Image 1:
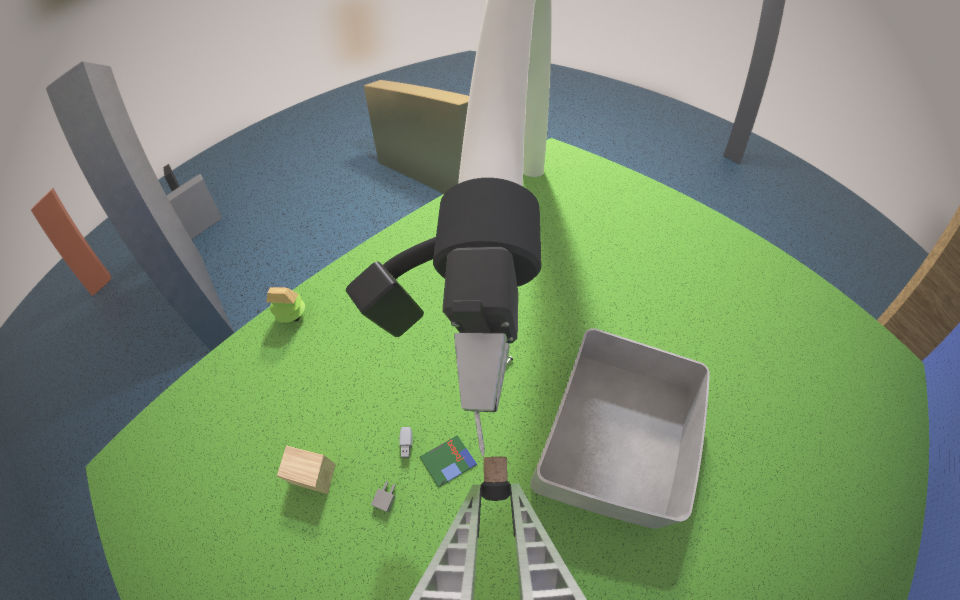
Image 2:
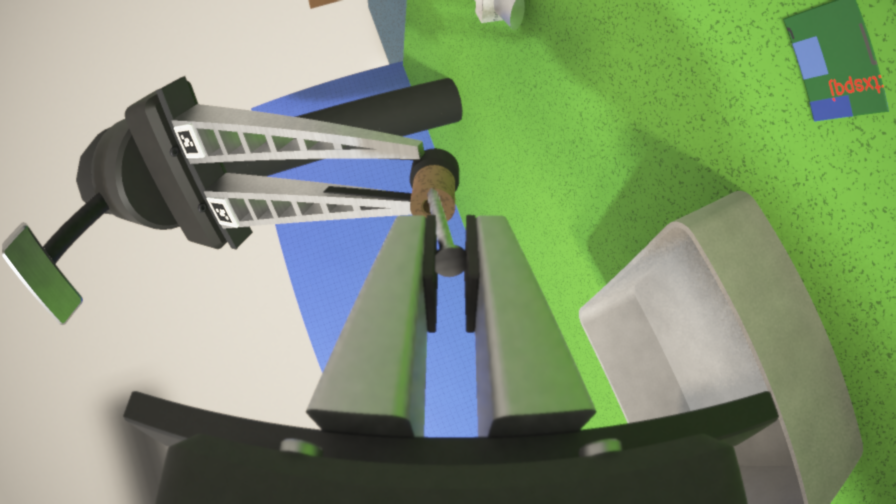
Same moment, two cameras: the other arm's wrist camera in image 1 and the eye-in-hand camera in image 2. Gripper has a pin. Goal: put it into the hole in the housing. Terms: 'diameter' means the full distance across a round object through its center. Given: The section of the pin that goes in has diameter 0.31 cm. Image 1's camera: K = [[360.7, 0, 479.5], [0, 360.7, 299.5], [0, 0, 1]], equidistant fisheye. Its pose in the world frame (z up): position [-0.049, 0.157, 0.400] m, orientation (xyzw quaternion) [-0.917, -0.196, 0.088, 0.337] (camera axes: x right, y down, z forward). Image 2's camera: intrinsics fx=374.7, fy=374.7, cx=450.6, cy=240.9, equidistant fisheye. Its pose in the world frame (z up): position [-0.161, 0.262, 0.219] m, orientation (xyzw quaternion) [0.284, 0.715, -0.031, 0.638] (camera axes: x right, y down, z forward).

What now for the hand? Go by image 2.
Tilt the pin's tail end 8° left and 10° farther from the camera, pivoting on its tip. Move the pin 7 mm farther from the camera. Then push it straight in.
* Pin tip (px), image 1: (483, 457)
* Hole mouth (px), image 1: (495, 457)
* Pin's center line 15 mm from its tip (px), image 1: (479, 431)
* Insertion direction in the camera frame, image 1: [0.01, 0.94, -0.35]
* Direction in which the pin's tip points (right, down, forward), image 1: [0.14, 0.85, -0.50]
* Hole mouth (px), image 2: (432, 207)
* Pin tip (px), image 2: (431, 188)
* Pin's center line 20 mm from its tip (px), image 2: (440, 222)
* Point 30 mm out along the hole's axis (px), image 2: (427, 285)
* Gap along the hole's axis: 0 mm
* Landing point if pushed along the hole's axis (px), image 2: (431, 188)
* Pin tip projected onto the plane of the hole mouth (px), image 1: (483, 457)
